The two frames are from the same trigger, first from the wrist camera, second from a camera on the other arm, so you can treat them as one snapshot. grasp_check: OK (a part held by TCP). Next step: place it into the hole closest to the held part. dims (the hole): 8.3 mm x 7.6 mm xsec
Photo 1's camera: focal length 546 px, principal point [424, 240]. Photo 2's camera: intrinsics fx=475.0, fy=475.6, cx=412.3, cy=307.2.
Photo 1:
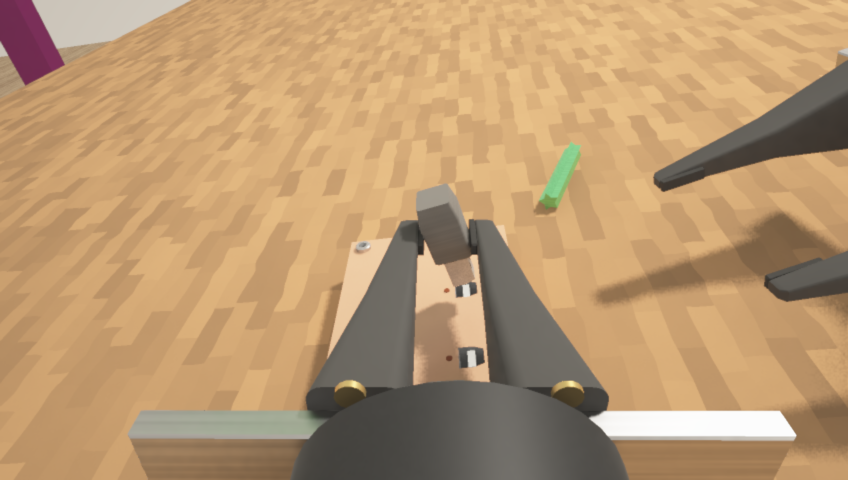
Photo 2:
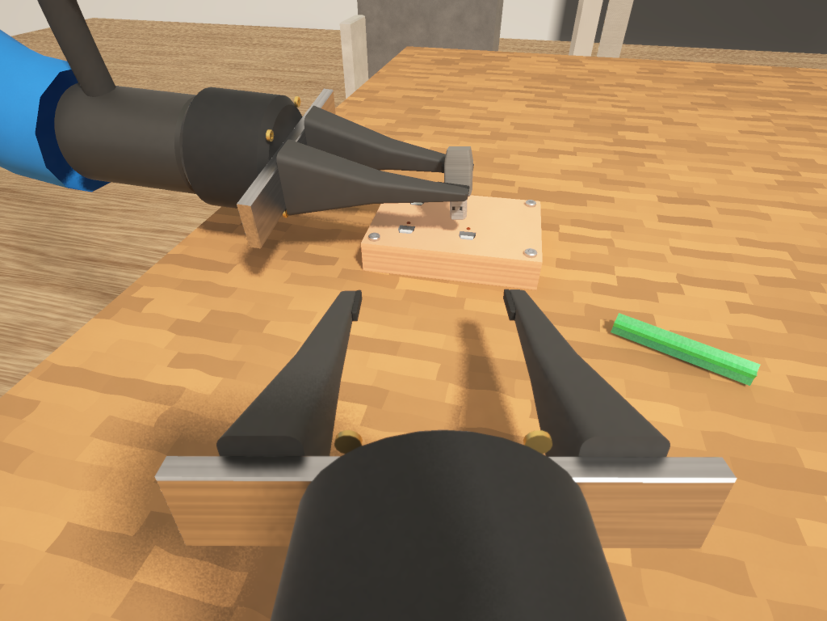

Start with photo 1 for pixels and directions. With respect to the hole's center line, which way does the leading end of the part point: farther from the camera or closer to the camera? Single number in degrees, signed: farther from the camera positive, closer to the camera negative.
4

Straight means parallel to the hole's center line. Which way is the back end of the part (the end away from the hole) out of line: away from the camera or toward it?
Toward it

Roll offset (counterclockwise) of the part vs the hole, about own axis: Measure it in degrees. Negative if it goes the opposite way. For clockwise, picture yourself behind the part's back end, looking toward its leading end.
0

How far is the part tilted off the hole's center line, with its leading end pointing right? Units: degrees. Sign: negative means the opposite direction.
11

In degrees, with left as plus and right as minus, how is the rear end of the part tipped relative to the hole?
+11°

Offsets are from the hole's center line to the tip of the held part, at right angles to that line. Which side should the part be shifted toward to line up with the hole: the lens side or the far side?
the far side

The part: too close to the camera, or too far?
Too close
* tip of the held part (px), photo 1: [463, 276]
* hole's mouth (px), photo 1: [466, 288]
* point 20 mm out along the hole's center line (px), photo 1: [459, 241]
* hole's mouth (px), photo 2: [467, 235]
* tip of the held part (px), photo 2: [458, 217]
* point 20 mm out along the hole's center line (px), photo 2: [470, 199]
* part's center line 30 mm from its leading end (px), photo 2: [458, 154]
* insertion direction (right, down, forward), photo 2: [0.00, 0.77, 0.64]
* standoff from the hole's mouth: 9.7 mm
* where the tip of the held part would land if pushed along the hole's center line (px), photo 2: [456, 234]
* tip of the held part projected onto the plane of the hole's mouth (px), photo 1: [466, 298]
